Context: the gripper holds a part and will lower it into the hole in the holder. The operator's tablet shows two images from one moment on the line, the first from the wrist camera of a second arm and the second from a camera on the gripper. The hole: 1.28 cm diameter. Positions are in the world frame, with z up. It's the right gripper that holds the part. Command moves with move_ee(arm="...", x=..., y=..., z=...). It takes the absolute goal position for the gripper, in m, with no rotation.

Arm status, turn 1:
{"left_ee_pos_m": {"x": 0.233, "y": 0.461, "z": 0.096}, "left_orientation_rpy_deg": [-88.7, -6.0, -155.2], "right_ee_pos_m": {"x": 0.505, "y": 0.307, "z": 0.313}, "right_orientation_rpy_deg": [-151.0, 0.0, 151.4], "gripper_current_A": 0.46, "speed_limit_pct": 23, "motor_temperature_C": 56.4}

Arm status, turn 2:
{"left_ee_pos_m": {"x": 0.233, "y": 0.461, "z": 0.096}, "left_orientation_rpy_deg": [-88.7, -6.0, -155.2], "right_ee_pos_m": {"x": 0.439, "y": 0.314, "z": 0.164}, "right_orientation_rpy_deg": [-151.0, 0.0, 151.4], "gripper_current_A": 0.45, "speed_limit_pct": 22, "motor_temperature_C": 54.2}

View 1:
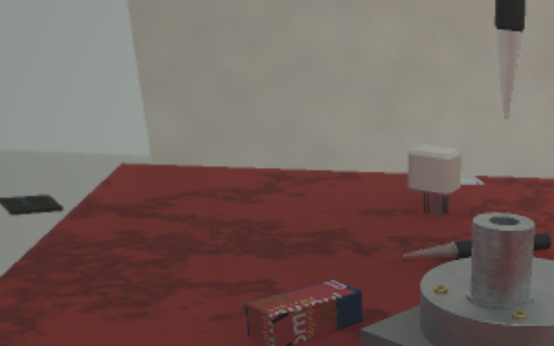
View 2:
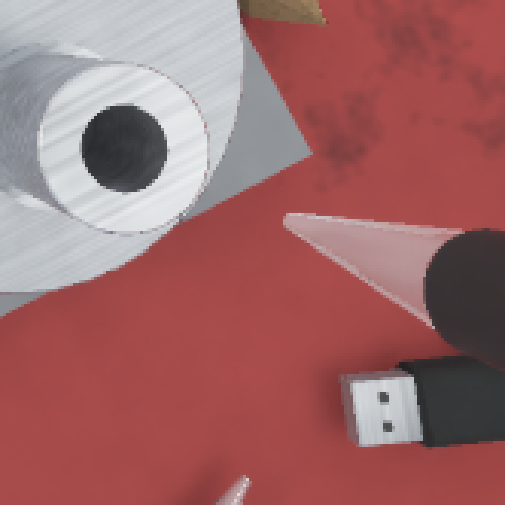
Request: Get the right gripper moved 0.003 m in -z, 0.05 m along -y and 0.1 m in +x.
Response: move_ee(arm="right", x=0.539, y=0.264, z=0.161)

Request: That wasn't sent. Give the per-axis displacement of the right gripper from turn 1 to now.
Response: {"x": -0.066, "y": 0.007, "z": -0.149}
